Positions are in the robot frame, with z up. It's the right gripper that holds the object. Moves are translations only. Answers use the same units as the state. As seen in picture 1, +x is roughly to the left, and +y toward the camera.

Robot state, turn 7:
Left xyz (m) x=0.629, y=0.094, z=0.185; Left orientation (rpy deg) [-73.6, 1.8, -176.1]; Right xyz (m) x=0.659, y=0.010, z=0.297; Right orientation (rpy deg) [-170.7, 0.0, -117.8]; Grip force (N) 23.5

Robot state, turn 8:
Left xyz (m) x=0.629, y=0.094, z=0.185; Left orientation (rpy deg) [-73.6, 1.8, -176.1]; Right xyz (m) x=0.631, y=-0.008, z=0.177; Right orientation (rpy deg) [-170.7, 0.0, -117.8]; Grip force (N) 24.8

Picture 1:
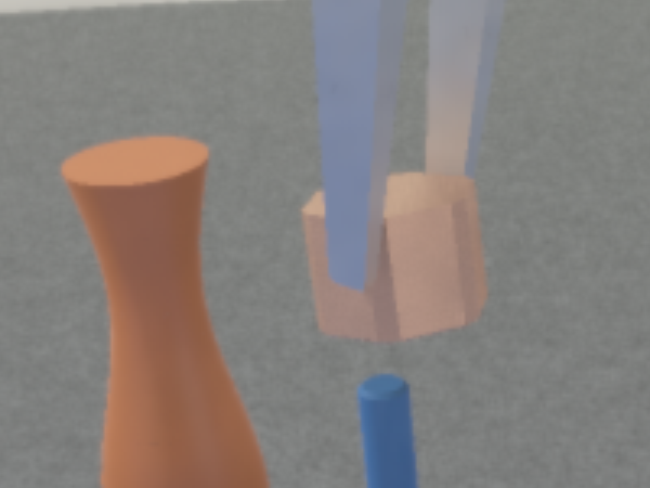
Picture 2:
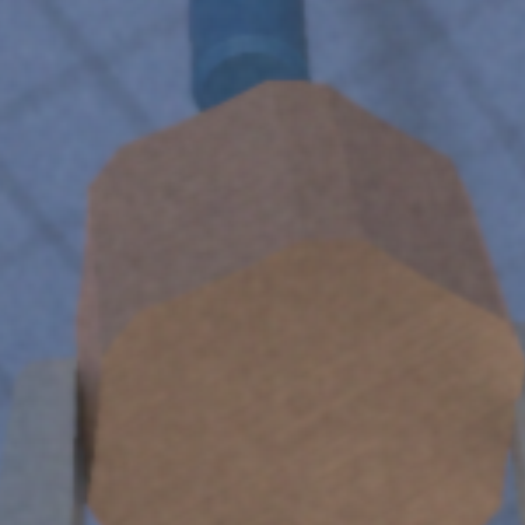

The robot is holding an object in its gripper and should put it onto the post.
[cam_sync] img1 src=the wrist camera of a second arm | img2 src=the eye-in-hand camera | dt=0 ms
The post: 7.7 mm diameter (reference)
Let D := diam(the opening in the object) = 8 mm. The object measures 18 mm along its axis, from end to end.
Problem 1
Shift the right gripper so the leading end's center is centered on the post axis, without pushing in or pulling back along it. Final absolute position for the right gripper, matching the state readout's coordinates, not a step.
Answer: x=0.635, y=-0.009, z=0.177
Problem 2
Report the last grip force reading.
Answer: 24.8 N
